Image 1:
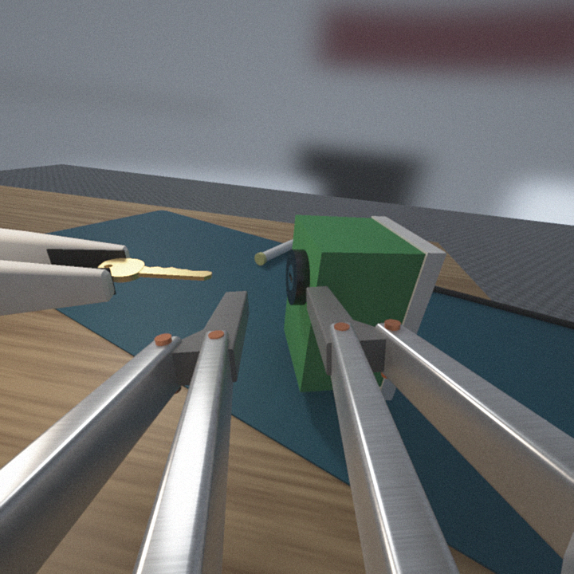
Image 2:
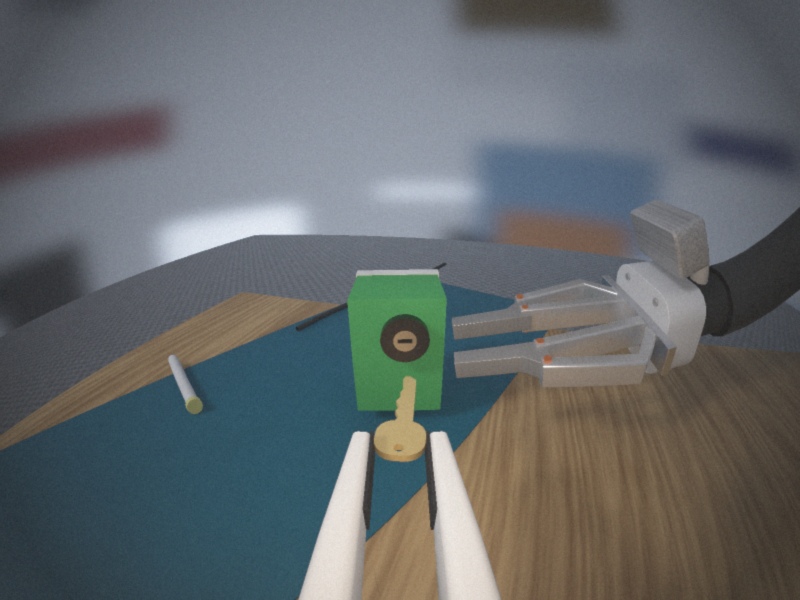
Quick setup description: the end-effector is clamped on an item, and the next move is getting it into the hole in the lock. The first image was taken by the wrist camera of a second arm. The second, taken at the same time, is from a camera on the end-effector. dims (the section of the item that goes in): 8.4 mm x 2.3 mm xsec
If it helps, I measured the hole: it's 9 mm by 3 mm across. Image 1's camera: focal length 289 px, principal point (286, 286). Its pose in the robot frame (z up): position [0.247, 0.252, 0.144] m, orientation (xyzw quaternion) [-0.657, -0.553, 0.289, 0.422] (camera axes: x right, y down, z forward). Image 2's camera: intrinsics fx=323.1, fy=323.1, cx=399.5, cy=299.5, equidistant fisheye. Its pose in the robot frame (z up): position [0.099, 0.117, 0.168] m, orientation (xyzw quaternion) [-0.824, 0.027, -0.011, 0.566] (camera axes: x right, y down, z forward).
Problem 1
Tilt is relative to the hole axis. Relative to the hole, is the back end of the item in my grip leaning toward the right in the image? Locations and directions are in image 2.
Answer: No

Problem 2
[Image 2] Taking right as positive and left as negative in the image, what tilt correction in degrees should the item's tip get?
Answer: -5°

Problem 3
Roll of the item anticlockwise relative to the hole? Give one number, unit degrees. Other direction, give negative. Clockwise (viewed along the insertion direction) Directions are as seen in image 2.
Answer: -1

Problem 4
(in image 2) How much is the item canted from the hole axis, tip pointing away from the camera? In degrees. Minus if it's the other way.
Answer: 1

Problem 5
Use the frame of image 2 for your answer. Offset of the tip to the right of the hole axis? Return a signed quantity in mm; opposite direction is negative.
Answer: 1.0

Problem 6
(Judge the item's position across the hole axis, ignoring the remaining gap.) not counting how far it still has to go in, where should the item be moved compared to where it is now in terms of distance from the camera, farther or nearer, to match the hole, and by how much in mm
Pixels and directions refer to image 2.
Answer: farther, 1.5 mm
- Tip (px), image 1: (211, 275)
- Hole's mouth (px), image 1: (290, 277)
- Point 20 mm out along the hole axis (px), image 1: (254, 277)
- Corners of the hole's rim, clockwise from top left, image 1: (289, 271), (292, 278), (292, 283), (289, 276)
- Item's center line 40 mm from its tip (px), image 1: (129, 270)
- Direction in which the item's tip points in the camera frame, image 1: [0.99, 0.06, 0.12]
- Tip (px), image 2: (408, 378)
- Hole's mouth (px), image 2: (405, 341)
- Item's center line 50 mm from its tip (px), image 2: (398, 451)
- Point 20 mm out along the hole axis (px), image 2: (405, 358)
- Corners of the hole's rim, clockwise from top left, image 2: (397, 339), (412, 339), (412, 343), (397, 343)
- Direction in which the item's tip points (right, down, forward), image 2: [0.09, -0.34, 0.94]
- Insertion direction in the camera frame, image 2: [0.00, -0.36, 0.93]
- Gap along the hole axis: 41.9 mm
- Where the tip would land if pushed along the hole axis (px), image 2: (406, 339)
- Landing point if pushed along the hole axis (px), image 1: (291, 275)

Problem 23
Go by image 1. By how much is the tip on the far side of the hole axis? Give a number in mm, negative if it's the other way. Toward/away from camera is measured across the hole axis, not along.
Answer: -1.6

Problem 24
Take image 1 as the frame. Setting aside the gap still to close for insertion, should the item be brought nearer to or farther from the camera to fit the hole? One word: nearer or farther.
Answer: farther
